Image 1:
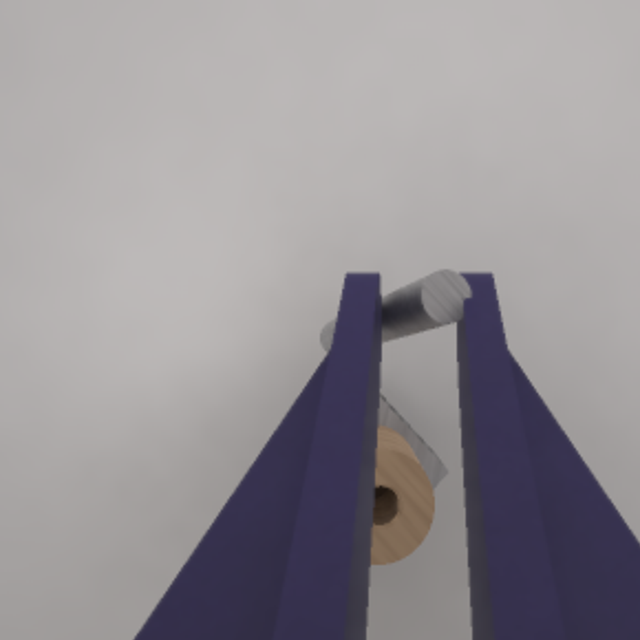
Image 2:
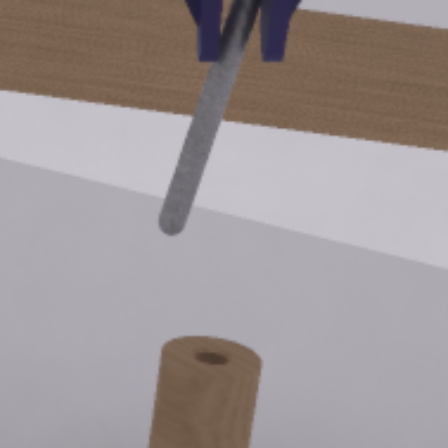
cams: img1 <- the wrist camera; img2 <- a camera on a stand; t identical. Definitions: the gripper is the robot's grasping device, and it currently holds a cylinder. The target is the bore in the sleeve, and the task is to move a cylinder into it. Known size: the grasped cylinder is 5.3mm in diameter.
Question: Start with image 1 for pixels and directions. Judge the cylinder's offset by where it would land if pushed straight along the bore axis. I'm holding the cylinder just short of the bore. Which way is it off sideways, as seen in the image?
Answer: Left.

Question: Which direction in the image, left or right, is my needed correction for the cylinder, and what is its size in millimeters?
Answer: Right, 8 mm

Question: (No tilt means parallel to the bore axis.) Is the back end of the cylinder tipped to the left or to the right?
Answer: right

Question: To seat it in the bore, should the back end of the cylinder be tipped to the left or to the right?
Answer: left

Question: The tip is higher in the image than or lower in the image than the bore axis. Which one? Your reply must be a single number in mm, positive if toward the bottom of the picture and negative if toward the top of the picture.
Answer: -28

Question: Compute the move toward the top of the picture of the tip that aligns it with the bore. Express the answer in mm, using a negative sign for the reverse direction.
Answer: -28

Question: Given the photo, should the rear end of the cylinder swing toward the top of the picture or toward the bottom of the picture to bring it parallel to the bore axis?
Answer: Down

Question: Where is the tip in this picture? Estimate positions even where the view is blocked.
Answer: (333, 338)

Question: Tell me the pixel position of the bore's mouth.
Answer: (380, 506)

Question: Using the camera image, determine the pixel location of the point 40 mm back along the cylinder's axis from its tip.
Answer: (415, 308)

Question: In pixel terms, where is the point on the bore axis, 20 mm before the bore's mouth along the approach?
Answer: (391, 544)

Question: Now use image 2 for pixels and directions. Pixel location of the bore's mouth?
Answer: (211, 356)

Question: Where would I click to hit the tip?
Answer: (167, 234)

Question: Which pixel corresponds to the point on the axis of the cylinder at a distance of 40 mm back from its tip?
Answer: (236, 32)

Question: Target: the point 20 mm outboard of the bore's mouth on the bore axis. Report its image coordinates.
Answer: (227, 250)

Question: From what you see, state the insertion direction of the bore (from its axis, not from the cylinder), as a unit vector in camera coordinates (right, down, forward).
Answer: [-0.13, 0.94, 0.32]

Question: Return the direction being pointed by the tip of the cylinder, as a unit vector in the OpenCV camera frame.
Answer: [-0.32, 0.93, 0.16]

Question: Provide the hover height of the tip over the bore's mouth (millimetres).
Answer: 12 mm

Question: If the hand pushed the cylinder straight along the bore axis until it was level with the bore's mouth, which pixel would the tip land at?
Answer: (159, 293)

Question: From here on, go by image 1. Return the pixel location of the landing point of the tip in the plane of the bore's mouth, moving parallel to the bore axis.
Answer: (332, 334)

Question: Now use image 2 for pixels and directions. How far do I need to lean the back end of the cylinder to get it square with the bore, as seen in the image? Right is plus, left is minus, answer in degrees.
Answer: -11°

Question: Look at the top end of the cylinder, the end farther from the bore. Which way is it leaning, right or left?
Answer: Right
